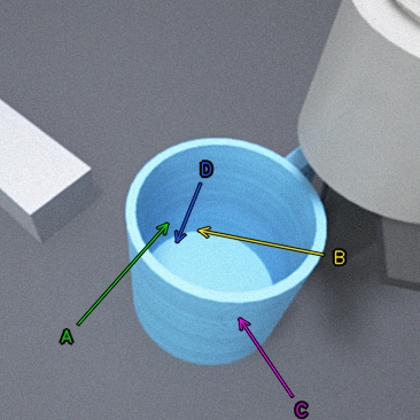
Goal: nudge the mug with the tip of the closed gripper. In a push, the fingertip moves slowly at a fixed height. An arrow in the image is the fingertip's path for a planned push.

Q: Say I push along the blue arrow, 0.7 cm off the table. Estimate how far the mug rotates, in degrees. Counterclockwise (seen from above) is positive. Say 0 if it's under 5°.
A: 20
